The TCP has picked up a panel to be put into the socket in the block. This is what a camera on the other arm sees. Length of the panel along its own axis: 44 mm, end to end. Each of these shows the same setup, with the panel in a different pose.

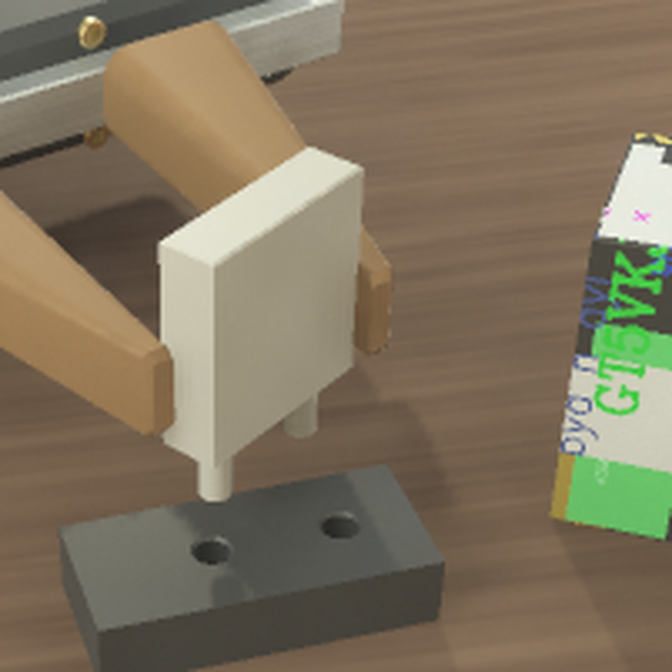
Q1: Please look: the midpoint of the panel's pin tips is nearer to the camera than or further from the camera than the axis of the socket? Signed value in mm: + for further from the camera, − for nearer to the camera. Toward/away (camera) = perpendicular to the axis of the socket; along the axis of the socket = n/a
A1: 10.0
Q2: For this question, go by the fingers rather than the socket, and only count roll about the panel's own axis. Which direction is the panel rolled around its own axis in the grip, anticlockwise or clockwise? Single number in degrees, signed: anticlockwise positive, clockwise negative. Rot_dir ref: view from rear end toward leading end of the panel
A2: 19
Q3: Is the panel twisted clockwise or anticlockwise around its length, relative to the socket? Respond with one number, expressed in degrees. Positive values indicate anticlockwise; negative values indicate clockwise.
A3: 33
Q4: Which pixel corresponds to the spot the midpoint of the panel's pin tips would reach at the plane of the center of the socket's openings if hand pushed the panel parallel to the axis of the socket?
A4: [257, 493]
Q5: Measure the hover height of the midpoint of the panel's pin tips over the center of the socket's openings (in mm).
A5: 5.9 mm

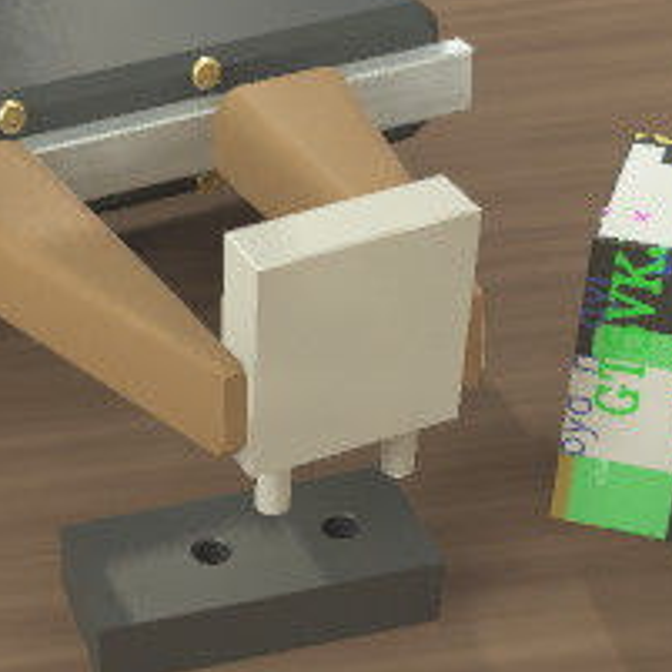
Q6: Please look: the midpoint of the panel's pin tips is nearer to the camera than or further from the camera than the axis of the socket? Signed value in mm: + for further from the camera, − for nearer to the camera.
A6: -1.9
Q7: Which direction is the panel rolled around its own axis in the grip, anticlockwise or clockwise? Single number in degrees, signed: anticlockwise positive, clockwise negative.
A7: 1
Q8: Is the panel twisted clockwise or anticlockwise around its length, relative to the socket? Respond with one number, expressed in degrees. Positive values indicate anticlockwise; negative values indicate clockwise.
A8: 8
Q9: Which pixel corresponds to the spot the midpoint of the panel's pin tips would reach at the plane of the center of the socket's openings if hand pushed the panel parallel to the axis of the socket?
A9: [331, 548]
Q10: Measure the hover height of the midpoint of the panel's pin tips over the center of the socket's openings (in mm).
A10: 11.1 mm

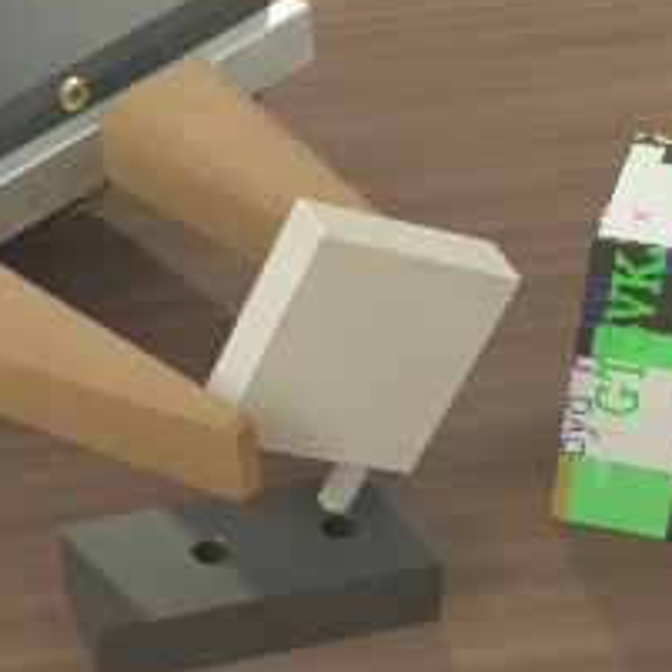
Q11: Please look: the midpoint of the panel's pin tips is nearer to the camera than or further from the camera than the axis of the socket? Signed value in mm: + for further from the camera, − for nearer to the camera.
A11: 2.2
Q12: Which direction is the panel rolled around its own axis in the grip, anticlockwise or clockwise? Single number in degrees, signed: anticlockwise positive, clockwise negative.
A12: -26
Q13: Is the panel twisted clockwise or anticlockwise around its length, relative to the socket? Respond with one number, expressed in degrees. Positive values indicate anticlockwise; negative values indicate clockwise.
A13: 1
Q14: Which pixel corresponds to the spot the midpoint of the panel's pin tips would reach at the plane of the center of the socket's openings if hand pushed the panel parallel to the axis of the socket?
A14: [272, 527]
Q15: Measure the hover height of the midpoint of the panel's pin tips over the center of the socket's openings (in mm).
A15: 5.8 mm

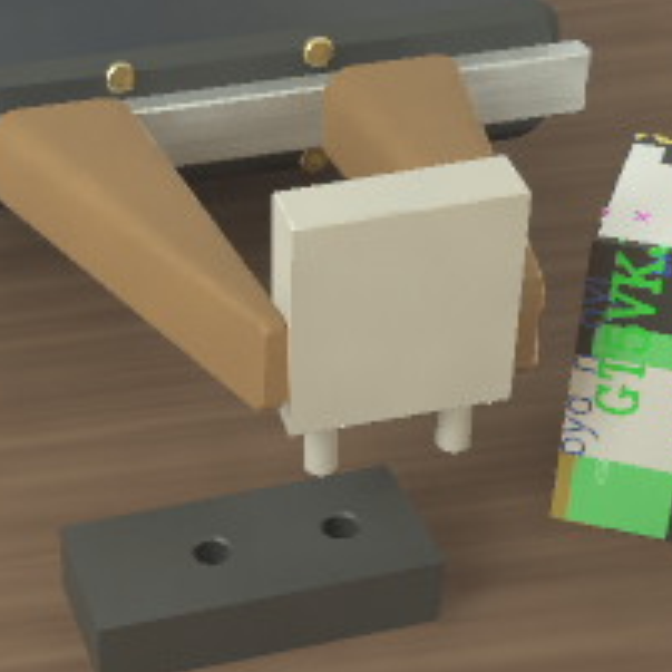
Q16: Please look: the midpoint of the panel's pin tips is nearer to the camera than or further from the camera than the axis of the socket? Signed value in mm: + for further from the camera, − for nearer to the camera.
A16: 6.5
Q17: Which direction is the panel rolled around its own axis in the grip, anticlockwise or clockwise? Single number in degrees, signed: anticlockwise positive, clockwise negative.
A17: -3
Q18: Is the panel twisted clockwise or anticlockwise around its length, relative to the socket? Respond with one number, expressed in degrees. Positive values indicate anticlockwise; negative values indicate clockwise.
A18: -3
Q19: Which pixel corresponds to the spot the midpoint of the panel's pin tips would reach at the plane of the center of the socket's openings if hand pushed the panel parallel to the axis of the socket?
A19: [382, 514]
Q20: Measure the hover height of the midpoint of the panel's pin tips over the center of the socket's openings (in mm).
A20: 10.6 mm

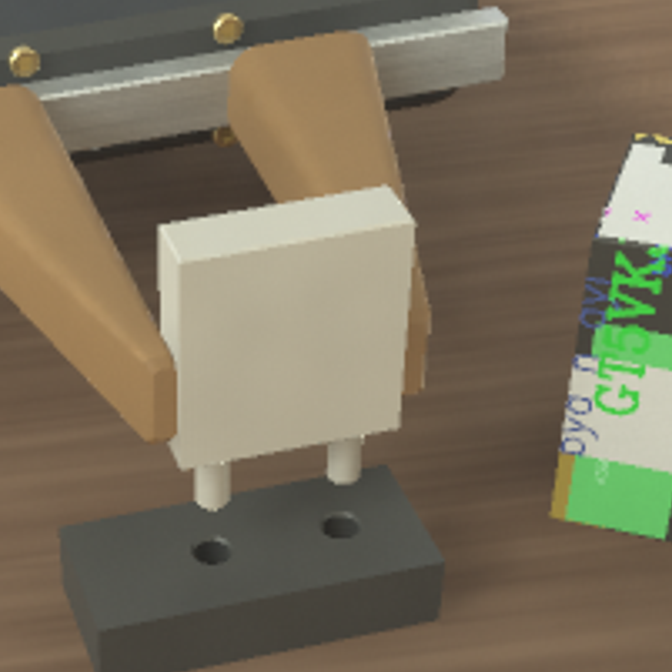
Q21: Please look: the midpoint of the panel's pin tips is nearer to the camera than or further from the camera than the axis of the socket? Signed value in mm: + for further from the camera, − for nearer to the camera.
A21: 0.0
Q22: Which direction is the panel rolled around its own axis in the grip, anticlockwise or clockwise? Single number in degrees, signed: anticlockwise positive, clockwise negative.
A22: 0
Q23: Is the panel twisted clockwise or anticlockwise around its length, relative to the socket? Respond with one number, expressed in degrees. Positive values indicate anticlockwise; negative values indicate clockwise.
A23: 0
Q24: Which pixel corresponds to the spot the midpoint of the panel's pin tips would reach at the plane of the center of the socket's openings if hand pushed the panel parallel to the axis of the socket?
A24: [276, 537]
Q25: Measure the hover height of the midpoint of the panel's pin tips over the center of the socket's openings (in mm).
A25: 9.0 mm

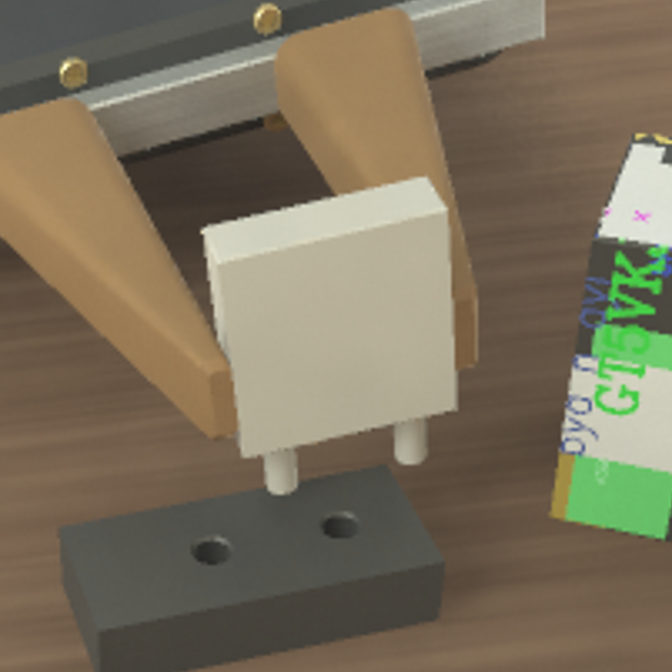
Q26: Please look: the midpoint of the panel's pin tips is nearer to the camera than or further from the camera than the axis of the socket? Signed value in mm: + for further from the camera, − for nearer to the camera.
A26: 11.8
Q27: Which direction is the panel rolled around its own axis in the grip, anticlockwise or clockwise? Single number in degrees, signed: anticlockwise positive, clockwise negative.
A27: -5
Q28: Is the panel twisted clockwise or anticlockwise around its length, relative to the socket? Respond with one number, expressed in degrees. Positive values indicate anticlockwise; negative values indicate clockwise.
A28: -5
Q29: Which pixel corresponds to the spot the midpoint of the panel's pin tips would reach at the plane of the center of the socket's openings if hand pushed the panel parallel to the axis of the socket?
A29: [346, 489]
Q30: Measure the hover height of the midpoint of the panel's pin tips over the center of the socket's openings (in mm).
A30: 3.1 mm

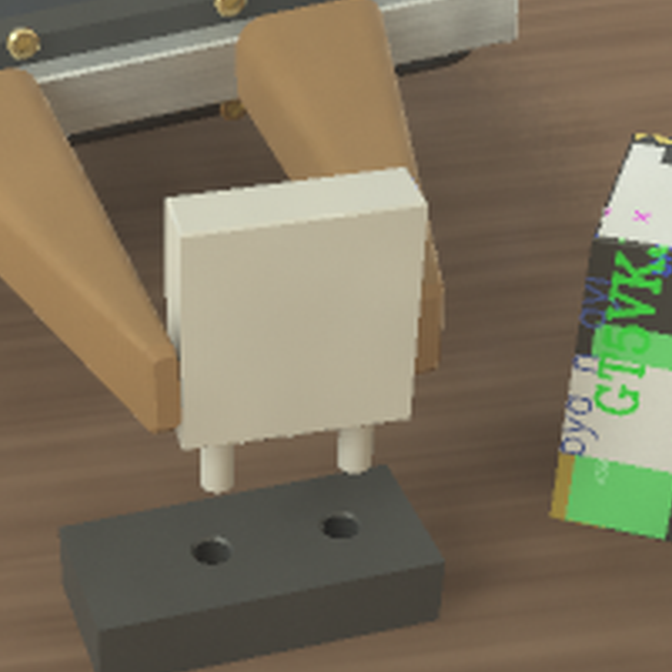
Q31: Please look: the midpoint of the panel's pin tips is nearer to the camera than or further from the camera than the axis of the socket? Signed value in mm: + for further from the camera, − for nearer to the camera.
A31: -3.3
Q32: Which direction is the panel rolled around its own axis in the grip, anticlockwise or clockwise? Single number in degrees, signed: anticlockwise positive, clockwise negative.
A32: -4
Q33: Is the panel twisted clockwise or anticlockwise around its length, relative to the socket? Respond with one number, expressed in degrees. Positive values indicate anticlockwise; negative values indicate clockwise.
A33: -4
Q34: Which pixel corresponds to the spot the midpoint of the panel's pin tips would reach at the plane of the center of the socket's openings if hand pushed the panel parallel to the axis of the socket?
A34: [283, 552]
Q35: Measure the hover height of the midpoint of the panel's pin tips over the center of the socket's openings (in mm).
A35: 14.2 mm

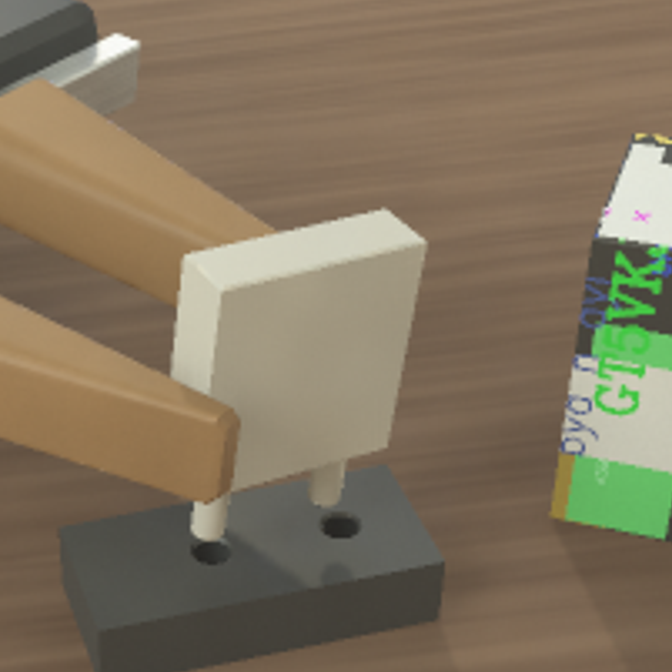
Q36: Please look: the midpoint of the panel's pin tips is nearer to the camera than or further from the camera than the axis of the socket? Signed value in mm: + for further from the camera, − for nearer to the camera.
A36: -2.2
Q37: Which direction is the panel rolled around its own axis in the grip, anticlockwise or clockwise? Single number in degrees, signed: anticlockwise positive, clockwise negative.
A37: -23
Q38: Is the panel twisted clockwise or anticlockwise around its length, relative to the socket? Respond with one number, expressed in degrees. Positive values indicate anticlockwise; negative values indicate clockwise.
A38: 14
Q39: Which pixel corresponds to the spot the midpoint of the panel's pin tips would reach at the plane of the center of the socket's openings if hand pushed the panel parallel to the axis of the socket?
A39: [265, 547]
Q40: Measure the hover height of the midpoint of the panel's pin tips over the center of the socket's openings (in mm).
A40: 5.8 mm
